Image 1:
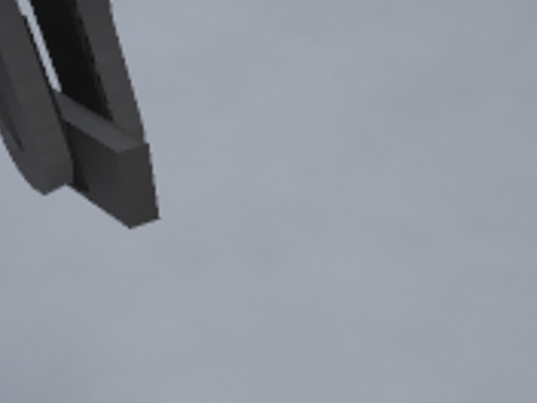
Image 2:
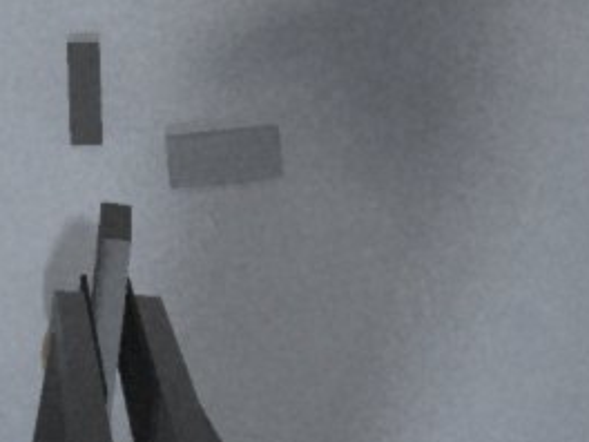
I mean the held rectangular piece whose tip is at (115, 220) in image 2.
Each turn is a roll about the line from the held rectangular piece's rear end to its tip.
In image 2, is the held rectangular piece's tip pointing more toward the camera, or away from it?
toward
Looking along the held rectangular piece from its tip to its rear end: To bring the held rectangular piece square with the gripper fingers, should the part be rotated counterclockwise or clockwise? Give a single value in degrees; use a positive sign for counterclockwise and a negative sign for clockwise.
8.9
